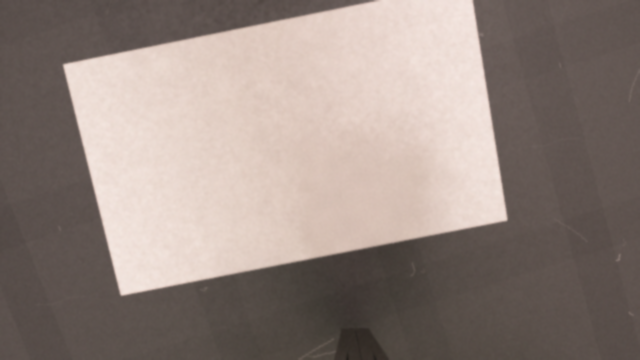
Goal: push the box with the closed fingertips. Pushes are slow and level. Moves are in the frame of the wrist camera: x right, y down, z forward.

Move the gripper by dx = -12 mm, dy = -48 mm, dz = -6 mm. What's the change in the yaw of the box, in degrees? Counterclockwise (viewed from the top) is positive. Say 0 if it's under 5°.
0

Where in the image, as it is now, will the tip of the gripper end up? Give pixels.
[314, 192]
